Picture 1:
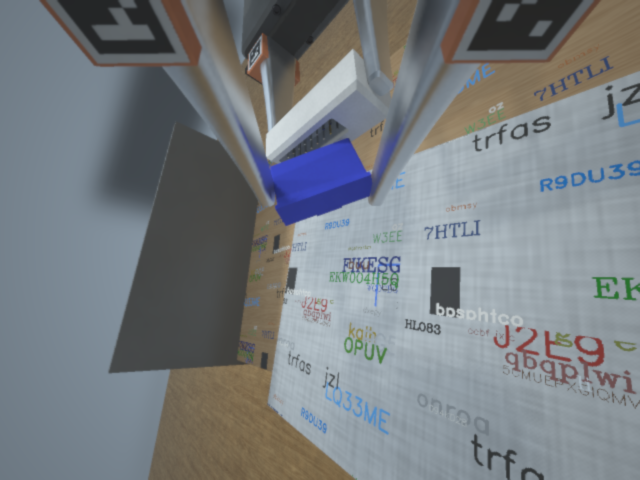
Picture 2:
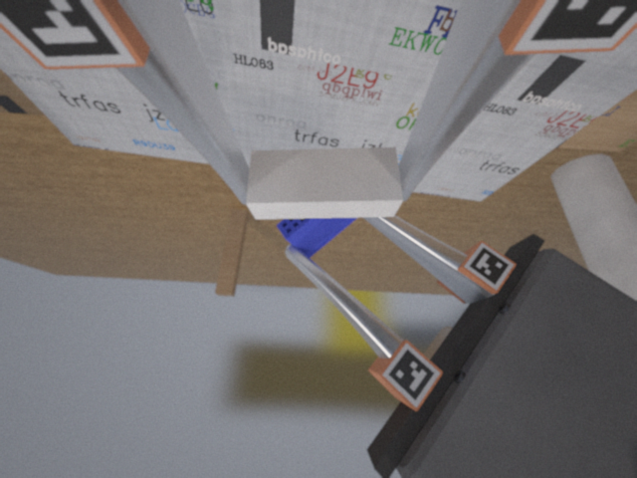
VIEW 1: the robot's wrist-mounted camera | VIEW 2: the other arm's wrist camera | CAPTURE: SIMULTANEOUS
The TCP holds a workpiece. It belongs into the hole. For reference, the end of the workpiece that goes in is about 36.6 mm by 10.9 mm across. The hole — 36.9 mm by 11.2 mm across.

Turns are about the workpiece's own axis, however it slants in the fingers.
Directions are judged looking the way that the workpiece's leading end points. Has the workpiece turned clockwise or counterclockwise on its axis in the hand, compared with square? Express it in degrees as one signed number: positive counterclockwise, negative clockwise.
+14.0
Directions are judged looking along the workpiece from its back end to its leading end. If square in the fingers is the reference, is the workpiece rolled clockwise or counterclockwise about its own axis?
counterclockwise
